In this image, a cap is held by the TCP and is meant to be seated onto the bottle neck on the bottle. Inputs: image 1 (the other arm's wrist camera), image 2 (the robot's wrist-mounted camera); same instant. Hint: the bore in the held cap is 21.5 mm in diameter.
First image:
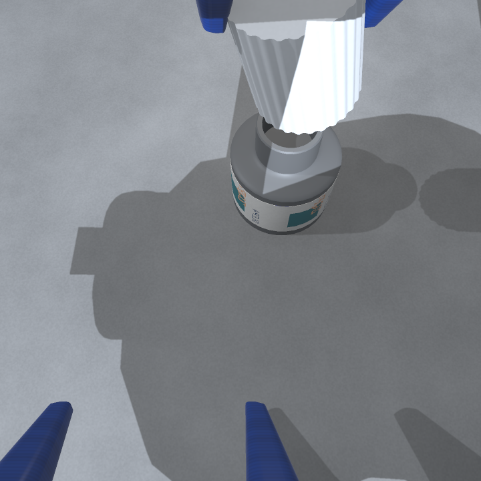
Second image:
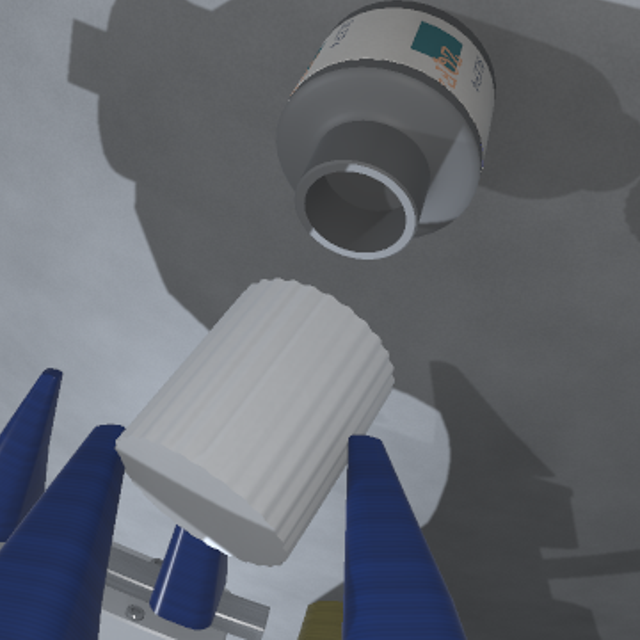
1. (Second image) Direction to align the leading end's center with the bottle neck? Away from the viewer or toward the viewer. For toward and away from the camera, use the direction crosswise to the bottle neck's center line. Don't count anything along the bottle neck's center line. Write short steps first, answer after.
The second image: leading end at [314, 346], bottle neck at [354, 213]
The first image: leading end at [306, 87], bottle neck at [290, 124]
Let g be the gap along the axis, d the offset away from the second image's camera, and s the offset to the right in the second image
s ≈ 1.5 mm
In the second image it looks 20.7 mm out along the axis: 0.67 g + 0.74 d - 0.01 s = 20.7
In the first image it looks 9.1 mm out along the axis: 0.61 g - 0.78 d + 0.13 s = 9.1
Solving: g = 23.4 mm, d = 6.8 mm
Answer: Toward
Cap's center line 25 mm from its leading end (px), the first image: [294, 6]
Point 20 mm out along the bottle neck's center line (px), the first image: [297, 76]
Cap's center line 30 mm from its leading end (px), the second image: [199, 502]
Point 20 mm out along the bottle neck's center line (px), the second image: [320, 300]
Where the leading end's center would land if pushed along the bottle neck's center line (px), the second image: [352, 243]
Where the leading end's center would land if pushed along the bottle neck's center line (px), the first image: [296, 142]

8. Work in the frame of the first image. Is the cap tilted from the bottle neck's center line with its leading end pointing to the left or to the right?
Right

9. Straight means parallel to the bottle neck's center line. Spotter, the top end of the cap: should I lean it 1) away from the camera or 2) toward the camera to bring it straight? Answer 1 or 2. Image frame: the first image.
1

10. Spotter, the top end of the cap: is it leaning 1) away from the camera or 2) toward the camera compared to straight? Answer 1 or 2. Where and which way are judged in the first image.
2
